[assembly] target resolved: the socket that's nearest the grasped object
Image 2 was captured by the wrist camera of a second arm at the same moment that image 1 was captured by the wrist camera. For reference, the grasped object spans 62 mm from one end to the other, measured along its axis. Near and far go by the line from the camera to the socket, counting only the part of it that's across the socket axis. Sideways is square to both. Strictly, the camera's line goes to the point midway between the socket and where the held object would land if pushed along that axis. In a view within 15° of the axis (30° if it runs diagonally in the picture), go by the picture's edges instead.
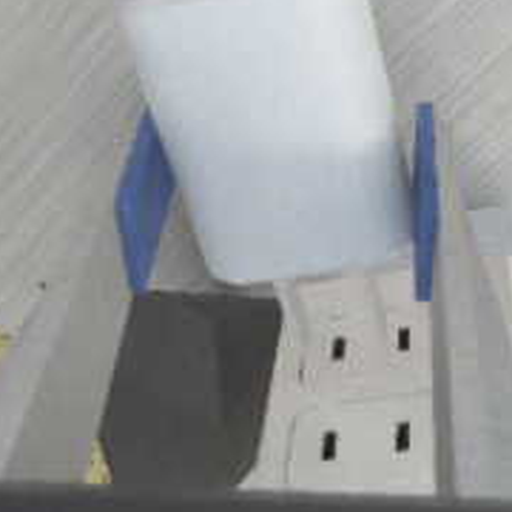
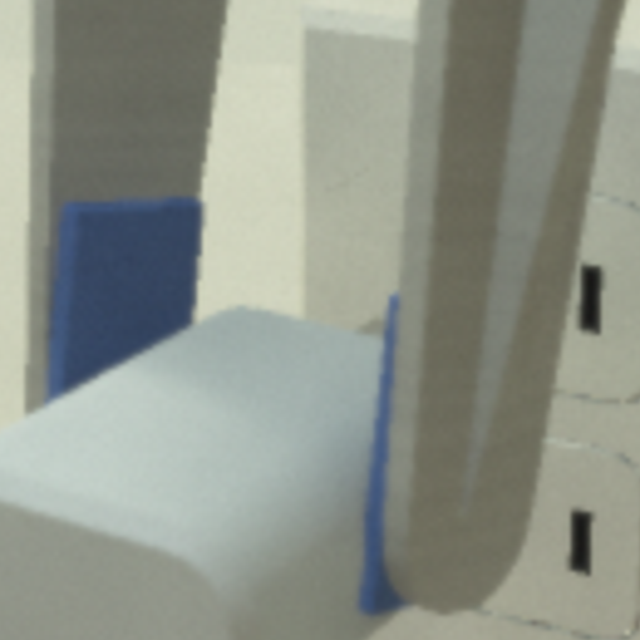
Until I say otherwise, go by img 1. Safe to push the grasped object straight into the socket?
No. Twist the grasped object 3° anticlockwise, as seen from its tail end. Shift the grasped object 0.8 mm to the left and 1.9 mm nearer to the camera. Then push it straight in.
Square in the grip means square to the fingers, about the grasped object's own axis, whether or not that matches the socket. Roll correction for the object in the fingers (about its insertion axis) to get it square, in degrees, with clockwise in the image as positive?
-5°
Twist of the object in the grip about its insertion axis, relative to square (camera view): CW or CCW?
CW
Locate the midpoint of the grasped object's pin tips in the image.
x=344, y=341
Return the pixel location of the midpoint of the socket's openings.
x=365, y=441
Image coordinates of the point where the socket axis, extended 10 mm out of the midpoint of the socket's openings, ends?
x=353, y=395
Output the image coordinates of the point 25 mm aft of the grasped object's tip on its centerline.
x=304, y=207
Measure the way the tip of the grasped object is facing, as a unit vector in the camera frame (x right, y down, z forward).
[0.24, 0.84, 0.50]
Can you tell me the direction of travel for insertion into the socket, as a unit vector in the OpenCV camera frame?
[0.22, 0.83, 0.51]
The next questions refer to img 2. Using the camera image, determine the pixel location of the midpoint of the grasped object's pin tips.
x=440, y=362
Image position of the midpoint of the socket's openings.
x=534, y=288
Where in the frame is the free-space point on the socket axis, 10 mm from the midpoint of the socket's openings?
x=490, y=315
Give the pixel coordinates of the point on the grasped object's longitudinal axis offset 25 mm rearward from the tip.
x=311, y=450
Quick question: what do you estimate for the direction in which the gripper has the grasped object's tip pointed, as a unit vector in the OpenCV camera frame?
[0.46, -0.29, 0.84]
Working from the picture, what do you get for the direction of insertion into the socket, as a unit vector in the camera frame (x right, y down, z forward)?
[0.48, -0.27, 0.84]
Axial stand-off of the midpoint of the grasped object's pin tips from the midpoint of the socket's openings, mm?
19.6 mm
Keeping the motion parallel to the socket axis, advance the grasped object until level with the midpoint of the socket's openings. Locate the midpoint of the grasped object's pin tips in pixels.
x=530, y=307
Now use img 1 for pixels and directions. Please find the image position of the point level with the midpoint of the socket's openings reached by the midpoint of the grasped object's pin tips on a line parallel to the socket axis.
x=368, y=432
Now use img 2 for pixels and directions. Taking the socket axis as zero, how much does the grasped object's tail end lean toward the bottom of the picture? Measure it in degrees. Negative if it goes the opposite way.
1
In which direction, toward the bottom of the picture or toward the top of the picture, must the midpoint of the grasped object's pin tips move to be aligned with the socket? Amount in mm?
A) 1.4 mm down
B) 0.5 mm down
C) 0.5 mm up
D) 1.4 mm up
D
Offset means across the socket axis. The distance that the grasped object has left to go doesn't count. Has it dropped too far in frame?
Yes
